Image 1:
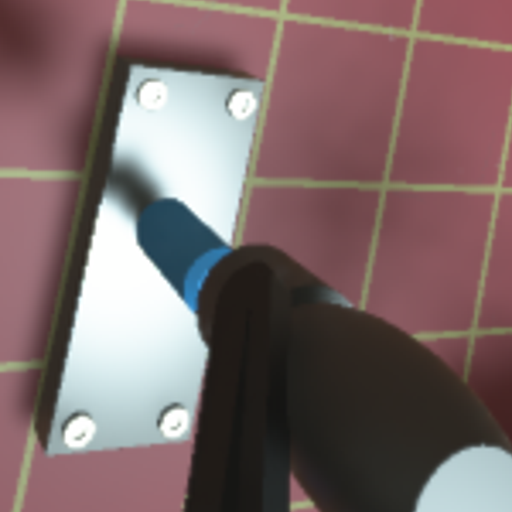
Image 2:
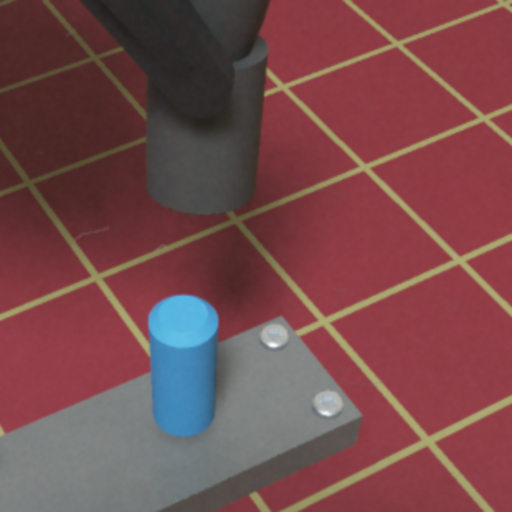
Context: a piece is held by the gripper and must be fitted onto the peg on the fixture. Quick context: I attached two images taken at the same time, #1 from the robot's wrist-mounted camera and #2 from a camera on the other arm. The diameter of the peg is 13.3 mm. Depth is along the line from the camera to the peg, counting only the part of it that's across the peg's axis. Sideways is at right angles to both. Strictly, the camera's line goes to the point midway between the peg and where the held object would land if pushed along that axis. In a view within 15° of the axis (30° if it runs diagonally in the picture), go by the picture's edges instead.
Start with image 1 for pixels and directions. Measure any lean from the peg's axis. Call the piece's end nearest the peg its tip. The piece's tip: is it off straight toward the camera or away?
Away, by 11°.

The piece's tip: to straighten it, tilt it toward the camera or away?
Toward, by 11°.

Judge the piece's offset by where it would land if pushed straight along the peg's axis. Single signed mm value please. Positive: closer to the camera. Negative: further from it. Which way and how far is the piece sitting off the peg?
9.1

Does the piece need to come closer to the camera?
No.

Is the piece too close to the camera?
Yes.
